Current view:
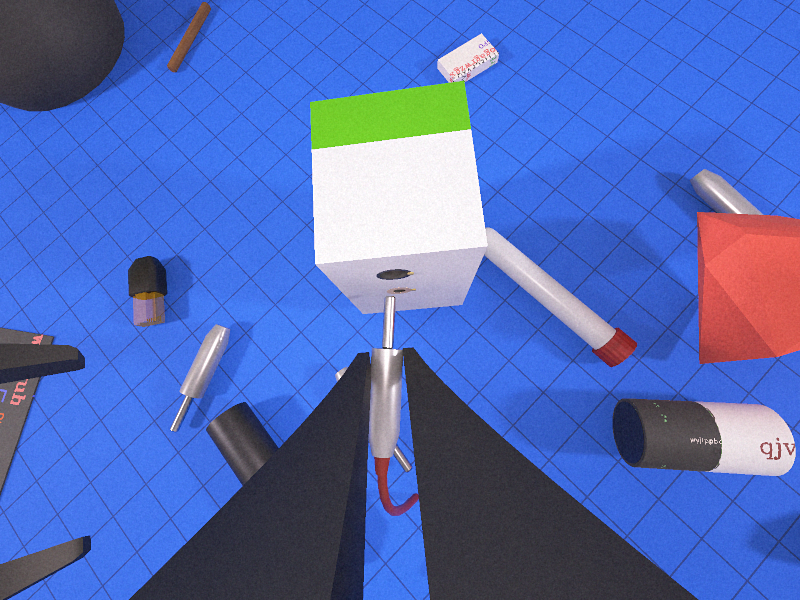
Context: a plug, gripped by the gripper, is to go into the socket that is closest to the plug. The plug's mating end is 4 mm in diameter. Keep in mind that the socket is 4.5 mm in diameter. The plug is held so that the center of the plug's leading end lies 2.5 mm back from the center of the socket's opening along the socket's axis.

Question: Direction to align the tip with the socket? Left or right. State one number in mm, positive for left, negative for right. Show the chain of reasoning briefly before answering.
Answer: Tip at [390, 296], socket at [399, 290]
Gap along the axis ≈ 2.5 mm
Pushed straight in, it lands at [389, 289]
Its miss has a component of 9.3 px left
Scale that way ≈ 2.85 px/mm
Offset = 9.3 / 2.85 = 3.3 mm
Answer: -3.3
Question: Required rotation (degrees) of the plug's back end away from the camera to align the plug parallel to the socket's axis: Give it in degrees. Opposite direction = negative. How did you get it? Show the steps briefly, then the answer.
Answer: If it were straight, the plug would be seen about 77° from end-on
It's seen about 84° from end-on
Its back end leans 84 - 77 = 7° away from the camera, so its tip points towards the camera
Answer: -7
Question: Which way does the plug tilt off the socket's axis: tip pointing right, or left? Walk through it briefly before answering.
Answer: Tip at [390, 296]
50 mm back along its center line: [382, 446]
If it were straight, that would be at [402, 450]
The difference has a component of 19.7 px left
At about 3.1 px/mm, that's 19.7 / 3.1 = 6.4 mm
Its back end leans asin(6.4 / 50) = 7° that way, so its tip points right
Answer: Right
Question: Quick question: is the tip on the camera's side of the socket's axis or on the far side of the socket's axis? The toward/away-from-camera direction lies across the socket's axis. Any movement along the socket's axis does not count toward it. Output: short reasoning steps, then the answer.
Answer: Tip at [390, 296], socket at [399, 290]
Gap along the axis ≈ 2.5 mm
Pushed straight in, it lands at [389, 289]
Its miss has a component of 2.4 px towards the camera
Scale that way ≈ 0.7 px/mm
Offset = 2.4 / 0.7 = 3.4 mm
Answer: Camera's side
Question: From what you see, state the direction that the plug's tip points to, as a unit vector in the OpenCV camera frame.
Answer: [0.05, -0.99, 0.10]
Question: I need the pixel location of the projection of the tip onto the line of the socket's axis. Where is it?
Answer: [399, 297]
